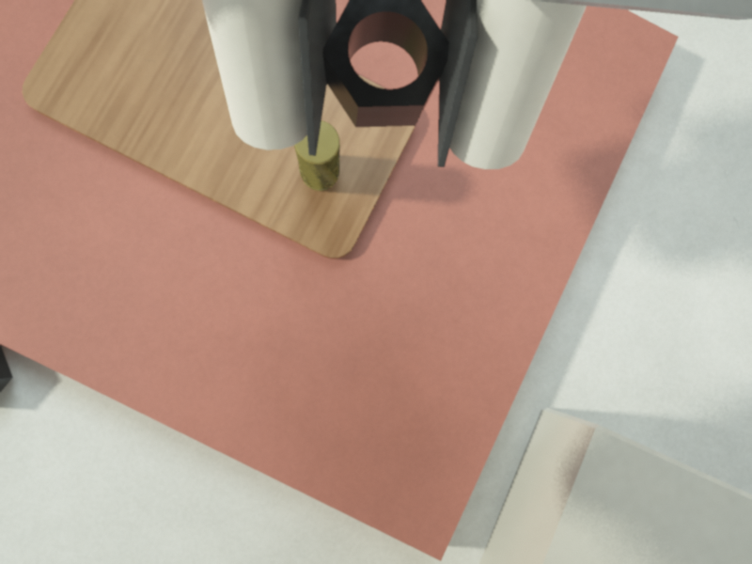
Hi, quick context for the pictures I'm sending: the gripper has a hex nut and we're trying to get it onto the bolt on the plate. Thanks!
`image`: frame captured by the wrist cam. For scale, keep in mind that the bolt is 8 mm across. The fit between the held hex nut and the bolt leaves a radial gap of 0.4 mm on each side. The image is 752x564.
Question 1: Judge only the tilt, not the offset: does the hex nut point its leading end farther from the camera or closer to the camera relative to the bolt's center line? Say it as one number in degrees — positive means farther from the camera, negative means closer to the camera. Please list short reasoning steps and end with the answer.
If it were straight, the hex nut would be seen about 27° from end-on
It's seen about 25° from end-on
Its rear end leans 27 - 25 = 2° closer to the camera, so its leading end points farther from the camera
Final answer: 2

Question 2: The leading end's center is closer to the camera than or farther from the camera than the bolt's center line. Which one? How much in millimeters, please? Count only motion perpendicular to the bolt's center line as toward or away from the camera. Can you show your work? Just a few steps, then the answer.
Leading end at x=382, y=76, bolt at x=317, y=141
Gap along the axis ≈ 25.9 mm
Pushed straight on, it lands at x=369, y=148
Its miss has a component of 3.8 px closer to the camera
Scale that way ≈ 5.7 px/mm
Offset = 3.8 / 5.7 = 0.7 mm
Final answer: Closer, 0.7 mm

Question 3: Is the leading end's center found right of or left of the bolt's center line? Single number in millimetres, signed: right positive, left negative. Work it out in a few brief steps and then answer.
Leading end at x=382, y=76, bolt at x=317, y=141
Gap along the axis ≈ 25.9 mm
Pushed straight on, it lands at x=369, y=148
Its miss has a component of 52.5 px right
Scale that way ≈ 5.9 px/mm
Offset = 52.5 / 5.9 = 8.9 mm
Final answer: 8.9
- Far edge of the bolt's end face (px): x=318, y=119
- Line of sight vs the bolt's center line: 20°
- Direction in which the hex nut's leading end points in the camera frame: [-0.08, 0.06, 0.99]
